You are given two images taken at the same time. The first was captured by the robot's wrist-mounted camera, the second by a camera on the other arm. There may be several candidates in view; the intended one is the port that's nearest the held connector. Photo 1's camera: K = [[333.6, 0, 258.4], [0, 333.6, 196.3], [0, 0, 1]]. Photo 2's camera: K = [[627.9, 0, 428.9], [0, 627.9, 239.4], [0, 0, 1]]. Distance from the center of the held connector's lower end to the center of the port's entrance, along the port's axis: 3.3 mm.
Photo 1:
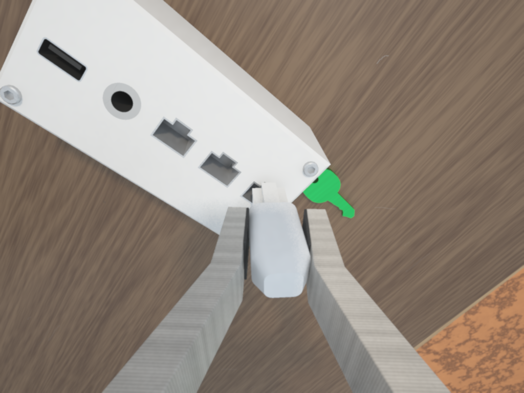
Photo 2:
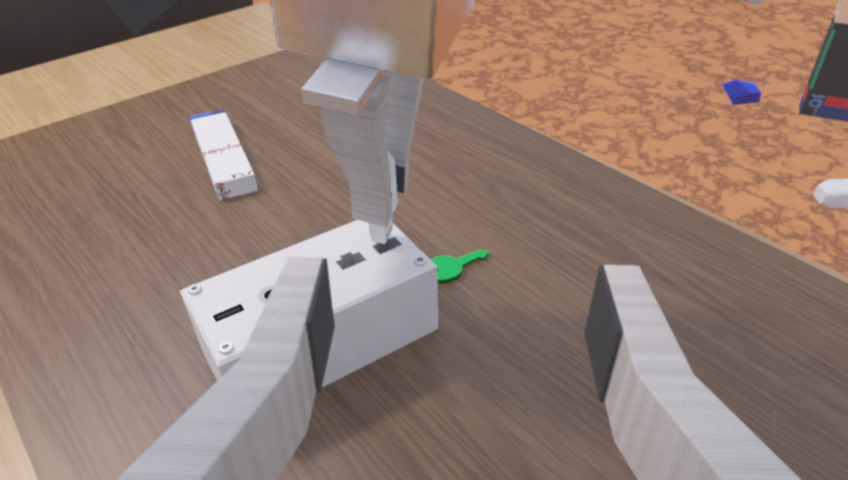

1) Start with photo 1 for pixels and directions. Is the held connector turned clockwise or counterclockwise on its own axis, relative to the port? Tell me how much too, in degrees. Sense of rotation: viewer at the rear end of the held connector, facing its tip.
Counterclockwise, 39.8°
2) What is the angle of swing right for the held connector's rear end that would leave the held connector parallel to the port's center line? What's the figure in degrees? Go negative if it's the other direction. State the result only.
-0.4
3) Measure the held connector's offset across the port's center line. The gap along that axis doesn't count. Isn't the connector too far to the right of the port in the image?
Yes
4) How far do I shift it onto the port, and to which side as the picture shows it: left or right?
3.0 mm to the left
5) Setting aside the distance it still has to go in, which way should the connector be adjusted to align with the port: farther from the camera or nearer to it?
Farther
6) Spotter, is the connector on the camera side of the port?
Yes
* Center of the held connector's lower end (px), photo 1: (268,195)
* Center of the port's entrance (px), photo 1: (260,198)
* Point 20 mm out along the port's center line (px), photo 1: (264,229)
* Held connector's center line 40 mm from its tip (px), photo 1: (281,272)
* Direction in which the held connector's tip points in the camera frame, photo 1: [-0.06, -0.51, 0.86]
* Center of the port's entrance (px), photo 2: (387,245)
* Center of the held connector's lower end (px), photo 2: (382,235)
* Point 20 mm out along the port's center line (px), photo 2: (384,211)
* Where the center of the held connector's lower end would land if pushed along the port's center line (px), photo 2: (383,240)
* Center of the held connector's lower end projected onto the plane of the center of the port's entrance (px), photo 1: (267,190)
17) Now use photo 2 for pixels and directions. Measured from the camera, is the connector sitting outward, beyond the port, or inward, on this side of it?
Outward
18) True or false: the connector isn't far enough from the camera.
False
